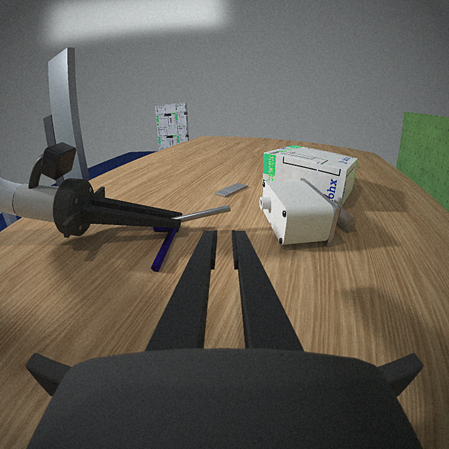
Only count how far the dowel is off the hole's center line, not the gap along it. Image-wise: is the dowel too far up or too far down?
Too far down

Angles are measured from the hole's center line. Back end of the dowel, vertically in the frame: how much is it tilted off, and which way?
9°, down

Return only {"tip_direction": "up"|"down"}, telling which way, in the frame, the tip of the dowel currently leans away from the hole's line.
{"tip_direction": "up"}
